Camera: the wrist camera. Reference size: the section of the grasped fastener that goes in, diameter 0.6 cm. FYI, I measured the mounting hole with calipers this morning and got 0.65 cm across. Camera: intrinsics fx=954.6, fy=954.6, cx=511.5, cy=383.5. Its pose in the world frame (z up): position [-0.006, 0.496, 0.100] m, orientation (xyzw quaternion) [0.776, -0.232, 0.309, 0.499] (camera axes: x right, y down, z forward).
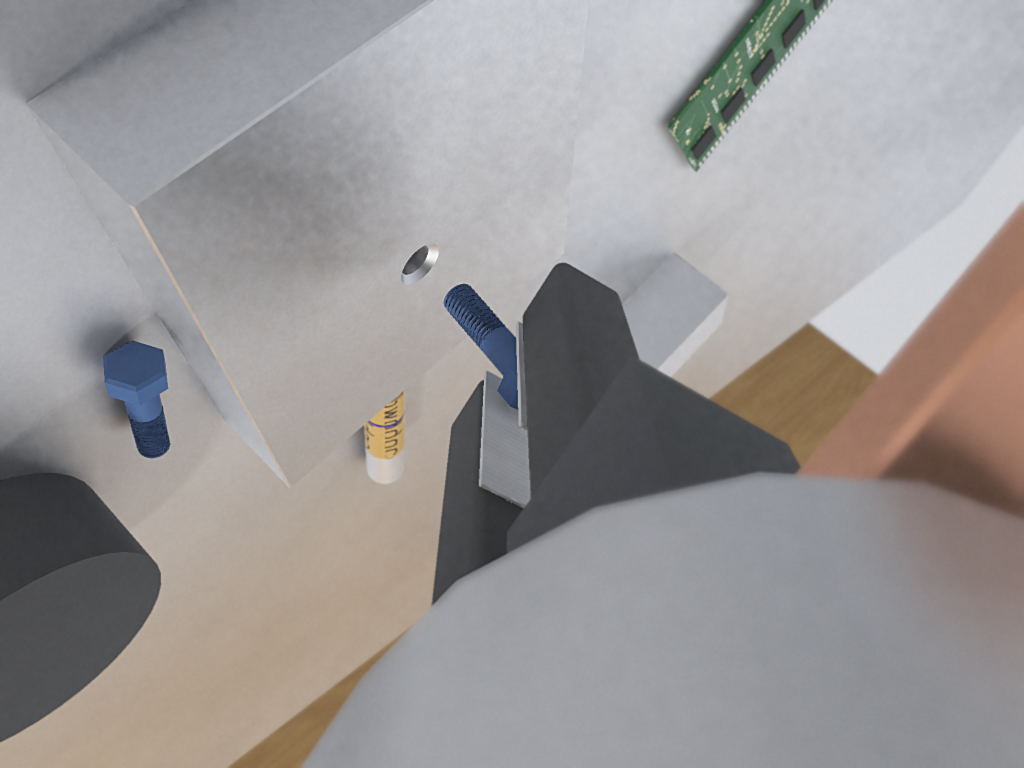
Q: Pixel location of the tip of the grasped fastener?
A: x=457, y=296
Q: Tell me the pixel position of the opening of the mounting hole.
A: x=420, y=264
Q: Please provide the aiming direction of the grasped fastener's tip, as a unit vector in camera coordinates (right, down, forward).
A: [-0.56, -0.66, 0.51]
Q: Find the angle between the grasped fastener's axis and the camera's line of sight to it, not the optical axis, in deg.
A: 53
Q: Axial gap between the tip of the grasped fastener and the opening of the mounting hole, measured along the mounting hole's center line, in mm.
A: 9 mm
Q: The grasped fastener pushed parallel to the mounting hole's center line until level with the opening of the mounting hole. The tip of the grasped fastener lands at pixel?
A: x=420, y=264
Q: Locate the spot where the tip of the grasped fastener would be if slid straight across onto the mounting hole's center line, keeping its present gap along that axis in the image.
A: x=457, y=296
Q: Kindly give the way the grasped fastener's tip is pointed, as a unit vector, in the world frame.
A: [0.17, -0.18, -0.97]
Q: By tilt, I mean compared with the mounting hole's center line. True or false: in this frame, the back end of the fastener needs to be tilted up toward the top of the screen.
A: True
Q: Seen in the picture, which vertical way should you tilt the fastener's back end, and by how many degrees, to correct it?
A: Up, 7°
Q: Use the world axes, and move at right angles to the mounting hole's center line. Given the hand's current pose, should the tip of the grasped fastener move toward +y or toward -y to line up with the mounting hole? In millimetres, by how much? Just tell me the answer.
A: 0 mm
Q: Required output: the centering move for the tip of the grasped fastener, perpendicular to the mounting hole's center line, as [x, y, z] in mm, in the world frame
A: [0.0, 0.0, 0.0]
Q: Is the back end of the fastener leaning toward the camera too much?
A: Yes
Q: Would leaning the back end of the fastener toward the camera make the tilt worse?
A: Yes
